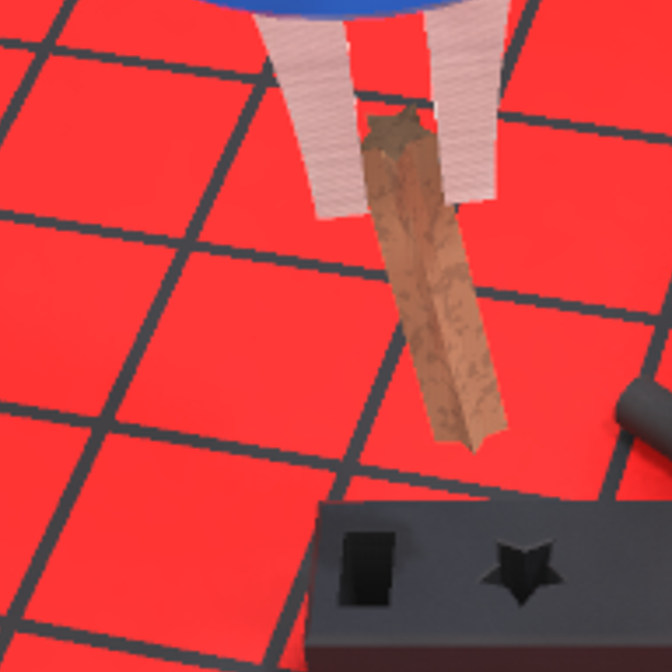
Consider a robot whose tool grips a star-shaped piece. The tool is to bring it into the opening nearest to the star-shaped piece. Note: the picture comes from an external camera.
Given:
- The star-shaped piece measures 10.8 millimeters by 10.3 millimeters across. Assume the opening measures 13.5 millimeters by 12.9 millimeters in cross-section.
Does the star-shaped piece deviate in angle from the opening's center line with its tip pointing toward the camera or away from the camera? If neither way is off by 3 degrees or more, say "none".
none
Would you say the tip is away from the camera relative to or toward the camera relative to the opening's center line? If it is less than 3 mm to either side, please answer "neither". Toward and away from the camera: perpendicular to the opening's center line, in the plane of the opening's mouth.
neither
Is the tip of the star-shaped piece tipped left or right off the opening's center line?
right
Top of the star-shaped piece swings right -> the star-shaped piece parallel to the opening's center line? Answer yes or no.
yes
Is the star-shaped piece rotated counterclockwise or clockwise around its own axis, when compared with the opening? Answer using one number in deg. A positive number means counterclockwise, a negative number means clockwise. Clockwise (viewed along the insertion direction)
+8.5
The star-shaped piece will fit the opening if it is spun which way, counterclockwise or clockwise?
clockwise
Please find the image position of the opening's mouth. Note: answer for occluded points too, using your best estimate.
(523, 569)
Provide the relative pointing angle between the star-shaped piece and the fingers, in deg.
6.6 degrees
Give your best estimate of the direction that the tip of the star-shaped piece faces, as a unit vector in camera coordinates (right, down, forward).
[0.17, 0.50, 0.85]
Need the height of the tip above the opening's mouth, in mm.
32.9 mm
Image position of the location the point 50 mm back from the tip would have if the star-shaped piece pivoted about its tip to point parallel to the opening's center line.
(445, 155)
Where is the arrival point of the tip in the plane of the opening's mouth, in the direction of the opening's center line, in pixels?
(484, 572)
